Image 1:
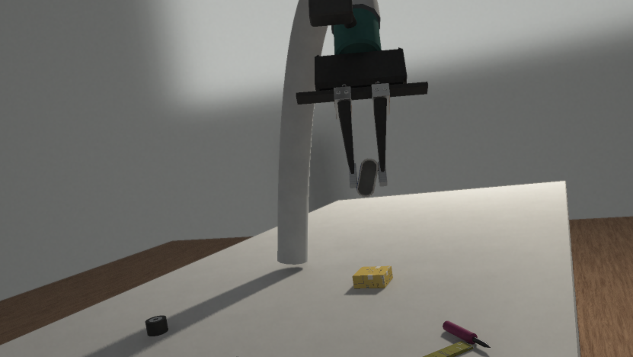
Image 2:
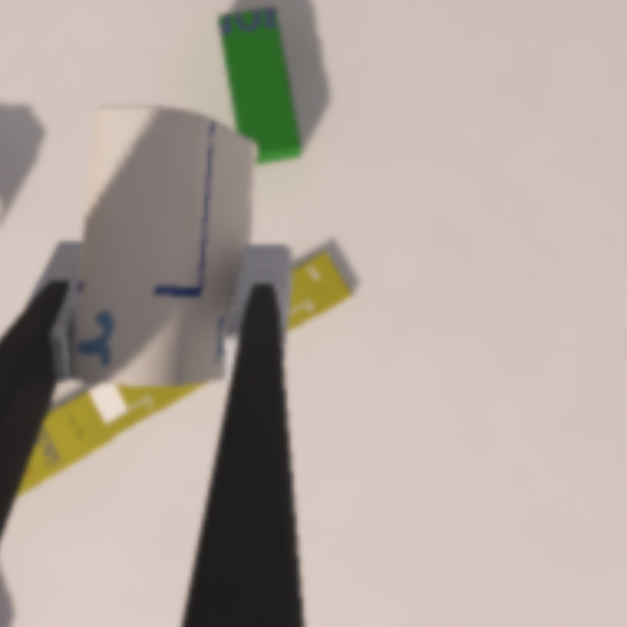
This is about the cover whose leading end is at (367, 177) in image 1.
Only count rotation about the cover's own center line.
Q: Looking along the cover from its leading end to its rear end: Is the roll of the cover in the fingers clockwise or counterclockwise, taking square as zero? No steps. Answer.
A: Clockwise
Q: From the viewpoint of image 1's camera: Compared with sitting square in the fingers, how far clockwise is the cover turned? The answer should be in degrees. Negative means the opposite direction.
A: +13.9
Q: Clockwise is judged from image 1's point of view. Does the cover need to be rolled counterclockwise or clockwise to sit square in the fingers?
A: Counterclockwise
